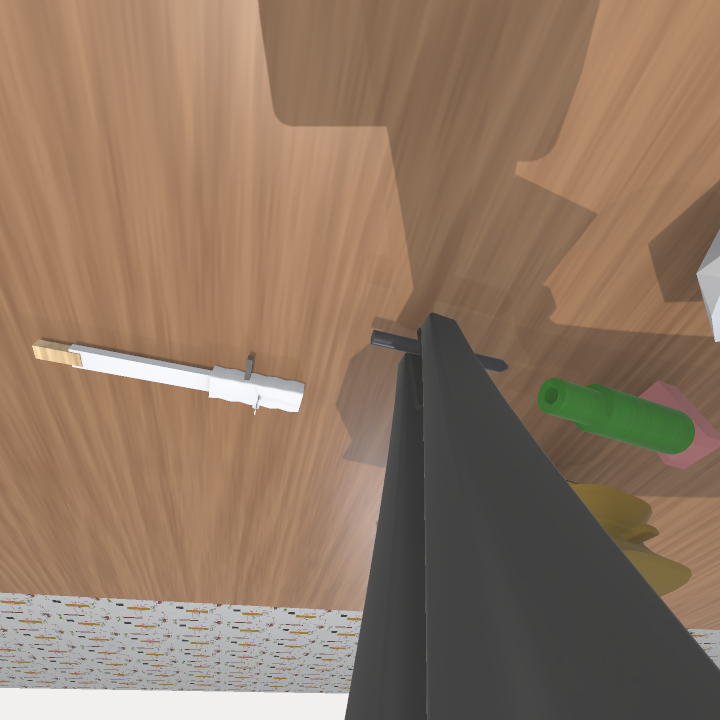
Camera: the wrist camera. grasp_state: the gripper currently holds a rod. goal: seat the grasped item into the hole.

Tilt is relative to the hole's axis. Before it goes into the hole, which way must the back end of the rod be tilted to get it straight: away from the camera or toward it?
The back end must be tilted 3° toward the camera.

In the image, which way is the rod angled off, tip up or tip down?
Tip up

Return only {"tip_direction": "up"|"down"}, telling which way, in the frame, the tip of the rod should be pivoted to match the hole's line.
{"tip_direction": "down"}

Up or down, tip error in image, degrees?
Up 4°

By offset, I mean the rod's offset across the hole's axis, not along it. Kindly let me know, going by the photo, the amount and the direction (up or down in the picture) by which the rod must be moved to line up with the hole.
Down, 4.1 mm

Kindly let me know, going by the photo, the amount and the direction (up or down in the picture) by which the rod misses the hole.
Up, 4.1 mm

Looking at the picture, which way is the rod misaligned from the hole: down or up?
Up

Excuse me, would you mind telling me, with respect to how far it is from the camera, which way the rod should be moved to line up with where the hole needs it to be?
Nearer the camera

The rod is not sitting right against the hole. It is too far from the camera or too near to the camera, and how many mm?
Too far from the camera, by 6.8 mm.

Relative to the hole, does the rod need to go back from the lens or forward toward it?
Forward toward the lens, 6.8 mm.
